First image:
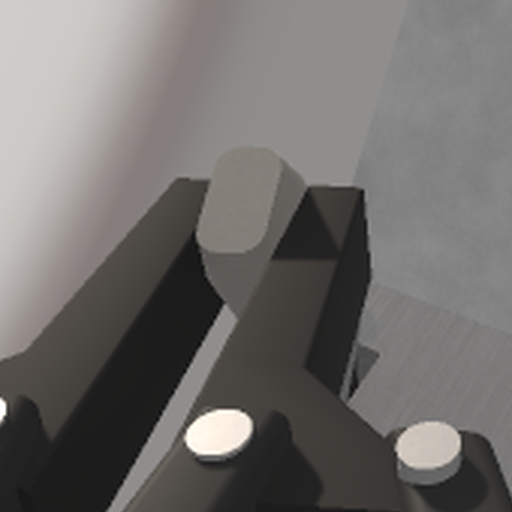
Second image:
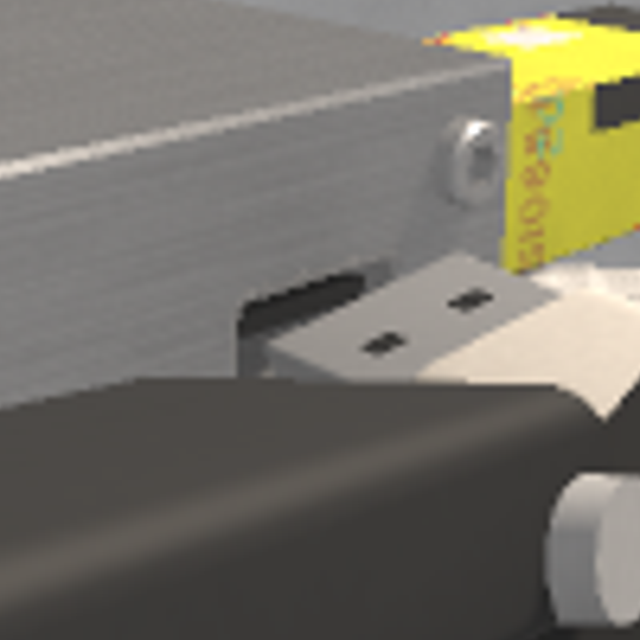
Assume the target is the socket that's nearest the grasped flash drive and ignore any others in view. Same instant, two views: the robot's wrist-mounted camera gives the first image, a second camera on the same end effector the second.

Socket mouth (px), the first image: (339, 381)
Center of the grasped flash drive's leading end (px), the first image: (336, 364)
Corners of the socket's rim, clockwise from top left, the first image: (347, 339), (382, 353), (331, 425), (295, 410)
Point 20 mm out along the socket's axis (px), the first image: (336, 276)
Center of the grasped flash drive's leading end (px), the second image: (372, 330)
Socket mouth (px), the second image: (318, 324)
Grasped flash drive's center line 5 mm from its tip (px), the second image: (429, 354)
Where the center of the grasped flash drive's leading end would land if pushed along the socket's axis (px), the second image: (318, 318)
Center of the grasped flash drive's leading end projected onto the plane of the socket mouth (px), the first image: (337, 380)
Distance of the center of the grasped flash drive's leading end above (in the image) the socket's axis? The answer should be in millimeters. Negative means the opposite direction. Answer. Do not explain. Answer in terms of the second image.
+0.3
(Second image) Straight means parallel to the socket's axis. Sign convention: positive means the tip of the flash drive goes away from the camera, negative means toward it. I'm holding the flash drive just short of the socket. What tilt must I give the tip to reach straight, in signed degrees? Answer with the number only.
-19
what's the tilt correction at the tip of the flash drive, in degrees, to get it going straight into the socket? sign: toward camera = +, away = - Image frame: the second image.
+19°
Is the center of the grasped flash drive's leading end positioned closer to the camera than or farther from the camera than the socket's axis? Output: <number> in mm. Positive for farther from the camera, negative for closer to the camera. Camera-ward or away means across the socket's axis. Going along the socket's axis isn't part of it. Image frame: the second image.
-0.1
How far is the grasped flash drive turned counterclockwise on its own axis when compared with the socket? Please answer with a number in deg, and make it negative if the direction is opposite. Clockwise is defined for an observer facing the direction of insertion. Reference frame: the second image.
+18
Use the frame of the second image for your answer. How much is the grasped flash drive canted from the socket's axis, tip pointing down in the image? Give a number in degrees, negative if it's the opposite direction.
-7
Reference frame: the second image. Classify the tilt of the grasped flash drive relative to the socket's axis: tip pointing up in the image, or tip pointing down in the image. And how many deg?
Up, 7°
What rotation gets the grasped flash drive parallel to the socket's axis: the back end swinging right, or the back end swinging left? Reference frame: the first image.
Right
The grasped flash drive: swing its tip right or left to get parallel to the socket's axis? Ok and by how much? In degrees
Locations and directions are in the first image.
Left, 11°
